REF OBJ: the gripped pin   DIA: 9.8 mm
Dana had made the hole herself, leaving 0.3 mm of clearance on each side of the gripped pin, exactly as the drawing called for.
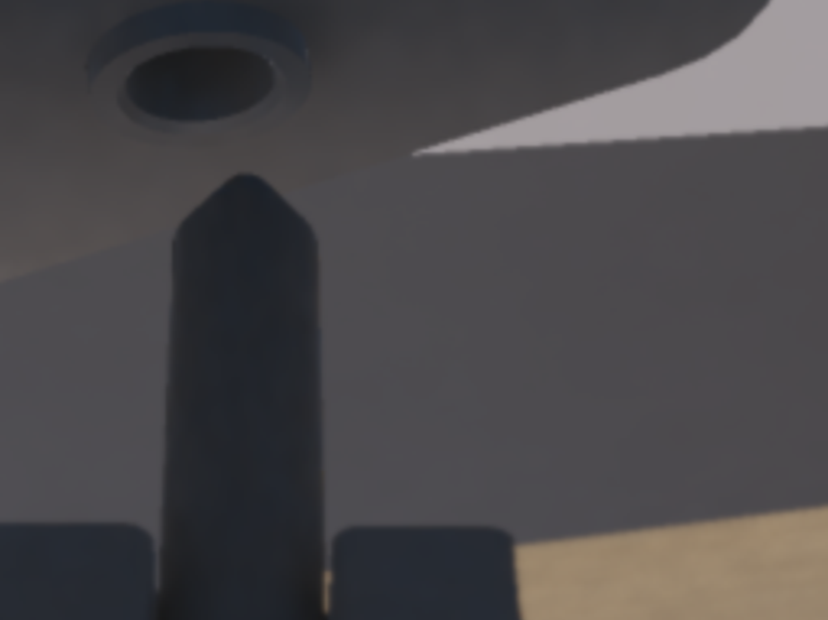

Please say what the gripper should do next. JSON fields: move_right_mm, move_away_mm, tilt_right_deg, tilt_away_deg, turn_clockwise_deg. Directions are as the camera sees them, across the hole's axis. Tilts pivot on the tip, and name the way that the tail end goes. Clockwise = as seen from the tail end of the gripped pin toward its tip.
{"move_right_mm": -2.3, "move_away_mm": -0.4, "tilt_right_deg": 5, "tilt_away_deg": 21, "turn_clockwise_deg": 0}

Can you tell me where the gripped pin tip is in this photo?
(246, 192)

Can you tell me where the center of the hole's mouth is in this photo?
(201, 92)

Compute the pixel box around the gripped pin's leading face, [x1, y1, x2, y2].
[221, 173, 270, 210]

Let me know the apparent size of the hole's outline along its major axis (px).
150 px

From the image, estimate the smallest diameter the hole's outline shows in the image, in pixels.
77 px

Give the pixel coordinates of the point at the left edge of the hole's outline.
(126, 99)

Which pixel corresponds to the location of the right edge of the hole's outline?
(276, 85)

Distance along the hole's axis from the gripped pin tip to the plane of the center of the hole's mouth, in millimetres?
7.8 mm

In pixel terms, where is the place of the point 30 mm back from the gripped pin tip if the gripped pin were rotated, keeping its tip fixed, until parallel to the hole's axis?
(294, 609)

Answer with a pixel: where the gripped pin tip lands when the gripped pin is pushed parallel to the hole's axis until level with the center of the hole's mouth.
(234, 92)

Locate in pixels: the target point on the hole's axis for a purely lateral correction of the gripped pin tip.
(212, 192)

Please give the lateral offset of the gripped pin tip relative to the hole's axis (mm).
2.3 mm
